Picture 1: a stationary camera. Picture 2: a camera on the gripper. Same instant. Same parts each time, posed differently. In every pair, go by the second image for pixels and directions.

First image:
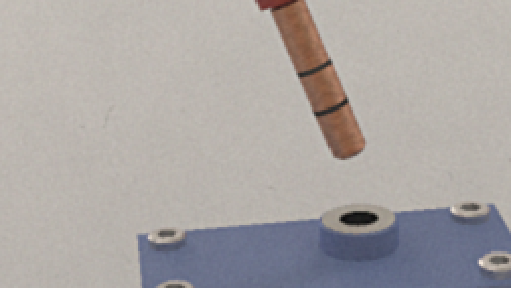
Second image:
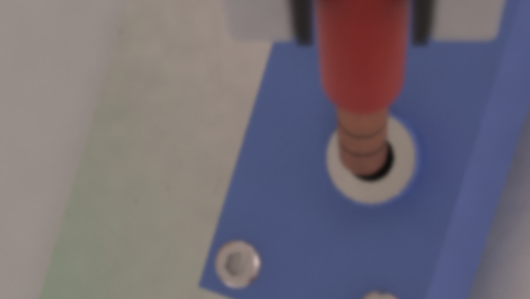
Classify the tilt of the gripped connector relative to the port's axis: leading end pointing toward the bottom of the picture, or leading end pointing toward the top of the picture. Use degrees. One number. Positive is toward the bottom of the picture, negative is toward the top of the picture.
17
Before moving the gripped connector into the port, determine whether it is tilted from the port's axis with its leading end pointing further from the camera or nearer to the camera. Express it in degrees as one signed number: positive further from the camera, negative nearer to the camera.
14
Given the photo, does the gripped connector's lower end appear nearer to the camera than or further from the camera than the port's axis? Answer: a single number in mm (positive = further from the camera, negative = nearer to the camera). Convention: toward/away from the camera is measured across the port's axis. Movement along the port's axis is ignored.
-2.1
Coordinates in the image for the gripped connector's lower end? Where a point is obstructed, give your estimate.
[362, 154]

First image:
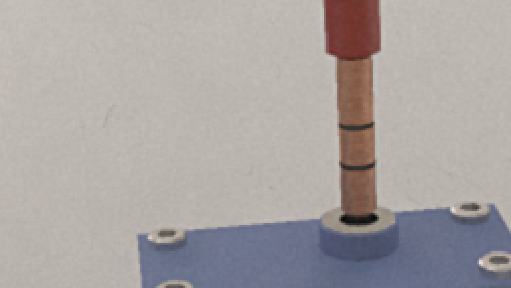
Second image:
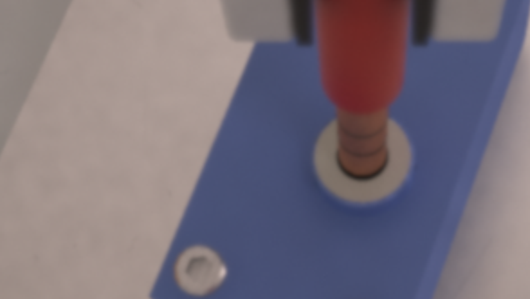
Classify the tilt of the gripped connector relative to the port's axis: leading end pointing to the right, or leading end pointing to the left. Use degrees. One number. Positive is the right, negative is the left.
-2
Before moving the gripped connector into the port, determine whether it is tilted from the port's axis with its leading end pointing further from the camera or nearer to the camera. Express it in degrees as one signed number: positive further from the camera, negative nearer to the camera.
1
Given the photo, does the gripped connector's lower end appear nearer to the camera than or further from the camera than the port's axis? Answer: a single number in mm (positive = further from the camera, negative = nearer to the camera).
-0.1
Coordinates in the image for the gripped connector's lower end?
[362, 154]
